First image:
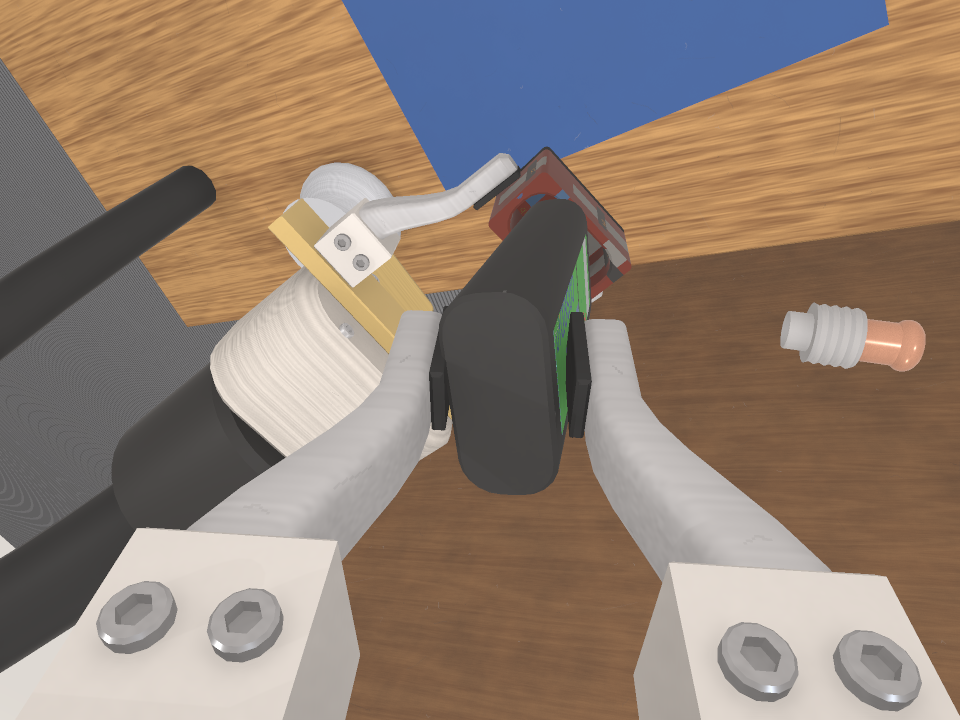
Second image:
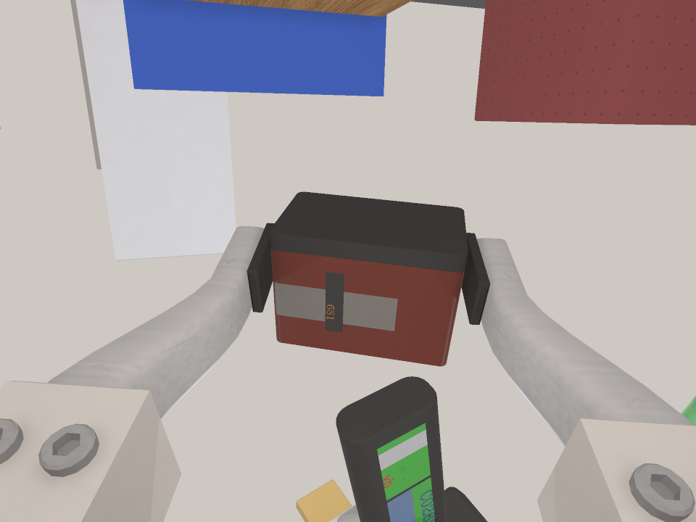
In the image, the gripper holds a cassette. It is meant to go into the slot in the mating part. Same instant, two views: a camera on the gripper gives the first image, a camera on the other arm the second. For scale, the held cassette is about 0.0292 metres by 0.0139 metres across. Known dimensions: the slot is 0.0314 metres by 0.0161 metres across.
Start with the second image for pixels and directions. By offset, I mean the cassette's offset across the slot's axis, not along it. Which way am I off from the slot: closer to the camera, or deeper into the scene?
Deeper into the scene.

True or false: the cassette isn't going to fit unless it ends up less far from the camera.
True

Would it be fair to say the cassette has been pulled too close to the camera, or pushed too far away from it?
pushed

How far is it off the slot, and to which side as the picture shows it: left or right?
7.0 mm to the right

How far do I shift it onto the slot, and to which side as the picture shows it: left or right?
7.0 mm to the left

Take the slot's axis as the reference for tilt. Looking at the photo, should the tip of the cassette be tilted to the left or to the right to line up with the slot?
To the right.

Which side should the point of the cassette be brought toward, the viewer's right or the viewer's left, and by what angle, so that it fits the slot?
The viewer's right, 11°

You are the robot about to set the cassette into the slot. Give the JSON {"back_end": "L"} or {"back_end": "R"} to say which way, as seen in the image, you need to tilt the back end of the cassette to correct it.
{"back_end": "L"}
